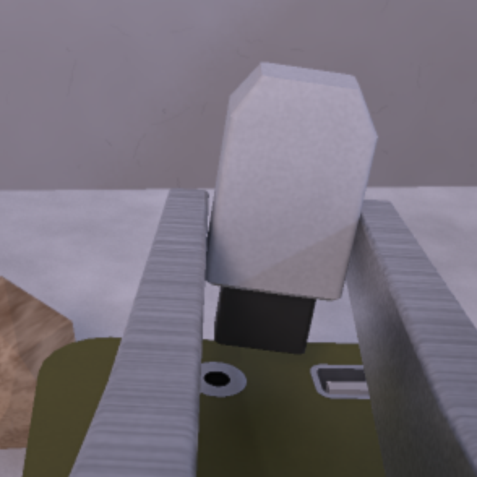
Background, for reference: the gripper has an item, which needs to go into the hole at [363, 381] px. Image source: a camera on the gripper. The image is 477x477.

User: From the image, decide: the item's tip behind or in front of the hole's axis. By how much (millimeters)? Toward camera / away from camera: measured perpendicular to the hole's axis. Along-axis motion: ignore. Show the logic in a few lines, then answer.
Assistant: Tip at (258, 337), hole at (363, 381)
Gap along the axis ≈ 7.5 mm
Pushed straight in, it lands at (253, 378)
Its miss has a component of 16.3 px toward the viewer
Scale that way ≈ 3.5 px/mm
Offset = 16.3 / 3.5 = 4.7 mm
Final answer: In front, 4.7 mm
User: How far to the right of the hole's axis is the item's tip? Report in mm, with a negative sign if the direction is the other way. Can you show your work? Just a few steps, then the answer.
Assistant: Tip at (258, 337), hole at (363, 381)
Gap along the axis ≈ 7.5 mm
Pushed straight in, it lands at (253, 378)
Its miss has a component of 108.9 px to the left
Scale that way ≈ 6.27 px/mm
Offset = 108.9 / 6.27 = 17.4 mm
Final answer: -17.4
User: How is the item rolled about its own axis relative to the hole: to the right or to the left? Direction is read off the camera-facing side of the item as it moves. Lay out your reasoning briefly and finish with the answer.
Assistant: Across its tip, its midline runs from (213, 331) to (303, 343)
Matched to the hole, that would run from (213, 334) to (303, 341)
So it's rolled about 6° to the left
Final answer: Left
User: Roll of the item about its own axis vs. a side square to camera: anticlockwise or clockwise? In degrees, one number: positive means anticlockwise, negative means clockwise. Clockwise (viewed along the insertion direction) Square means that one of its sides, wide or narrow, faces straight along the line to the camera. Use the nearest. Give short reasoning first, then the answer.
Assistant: Across its tip, its midline runs from (213, 331) to (303, 343)
Square to the camera, that would run from (214, 328) to (303, 347)
So it's rolled about 8° anticlockwise
Final answer: 8
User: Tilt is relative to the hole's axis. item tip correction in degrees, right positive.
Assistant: 3
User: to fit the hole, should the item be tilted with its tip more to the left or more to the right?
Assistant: right
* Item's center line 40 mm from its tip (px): (305, 96)
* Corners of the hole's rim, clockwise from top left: (314, 368), (400, 369), (413, 396), (324, 394)
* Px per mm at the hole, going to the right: 6.3
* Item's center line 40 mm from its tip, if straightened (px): (289, 93)
